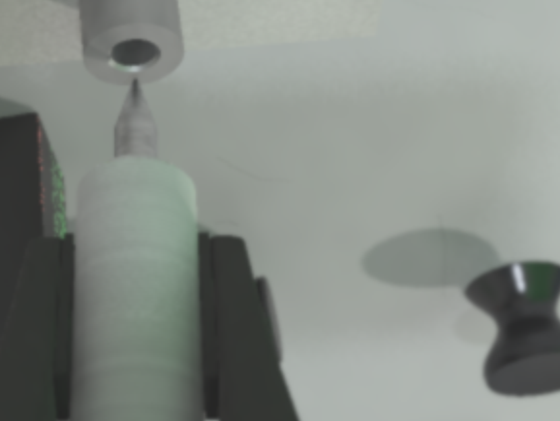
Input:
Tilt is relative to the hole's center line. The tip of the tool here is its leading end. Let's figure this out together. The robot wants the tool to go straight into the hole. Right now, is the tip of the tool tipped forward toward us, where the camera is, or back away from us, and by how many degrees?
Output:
Back away from us, 4.4 degrees.
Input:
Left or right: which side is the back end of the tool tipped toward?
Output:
Left
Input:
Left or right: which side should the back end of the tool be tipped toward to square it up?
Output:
Right
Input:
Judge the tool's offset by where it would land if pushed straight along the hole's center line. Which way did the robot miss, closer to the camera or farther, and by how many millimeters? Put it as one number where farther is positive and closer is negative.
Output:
+2.4 mm
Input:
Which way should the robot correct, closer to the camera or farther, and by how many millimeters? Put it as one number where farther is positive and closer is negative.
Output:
-2.4 mm
